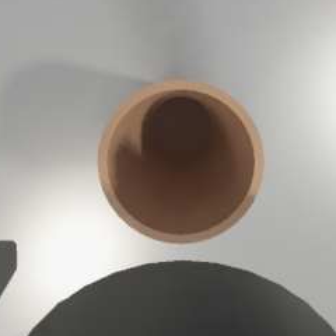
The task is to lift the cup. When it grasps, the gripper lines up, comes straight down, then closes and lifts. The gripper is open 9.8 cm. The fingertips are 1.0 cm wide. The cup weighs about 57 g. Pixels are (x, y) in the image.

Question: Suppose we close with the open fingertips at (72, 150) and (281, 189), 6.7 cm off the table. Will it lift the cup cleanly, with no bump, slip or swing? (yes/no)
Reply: yes
